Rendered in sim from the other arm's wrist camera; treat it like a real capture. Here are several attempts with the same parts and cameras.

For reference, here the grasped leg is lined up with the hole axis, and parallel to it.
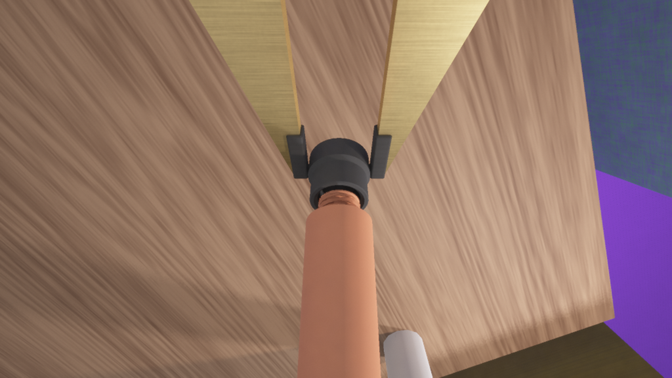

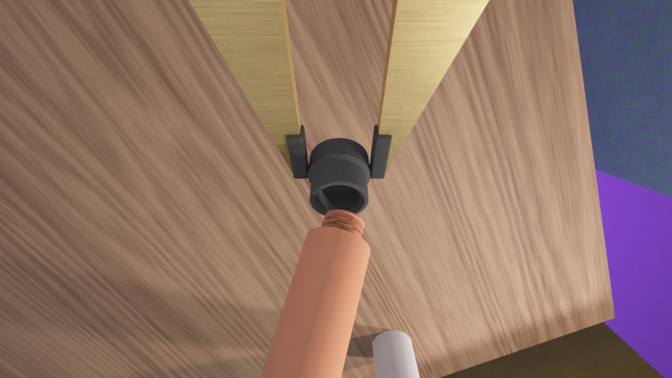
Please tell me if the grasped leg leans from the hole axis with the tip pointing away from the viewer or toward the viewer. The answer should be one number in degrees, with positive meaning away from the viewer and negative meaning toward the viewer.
-4
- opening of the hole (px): (339, 201)
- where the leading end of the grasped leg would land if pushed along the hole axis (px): (344, 208)
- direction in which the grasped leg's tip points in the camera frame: [0.25, -0.78, 0.58]
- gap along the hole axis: 5.5 mm

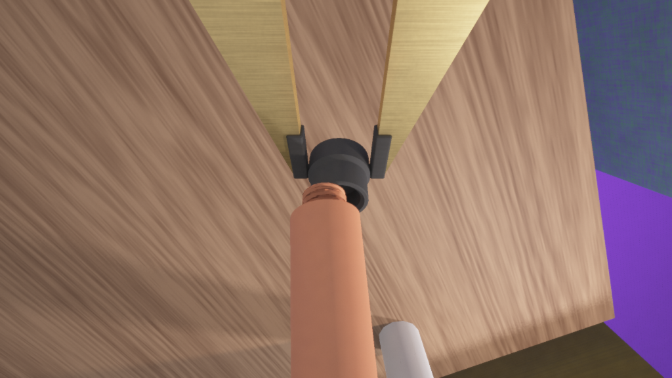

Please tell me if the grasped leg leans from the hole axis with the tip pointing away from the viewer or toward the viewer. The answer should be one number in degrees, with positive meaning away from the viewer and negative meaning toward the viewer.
-4
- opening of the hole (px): (339, 201)
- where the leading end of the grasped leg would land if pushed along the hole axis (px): (324, 191)
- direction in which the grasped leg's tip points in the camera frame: [-0.08, -0.80, 0.60]
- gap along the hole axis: 1.6 mm
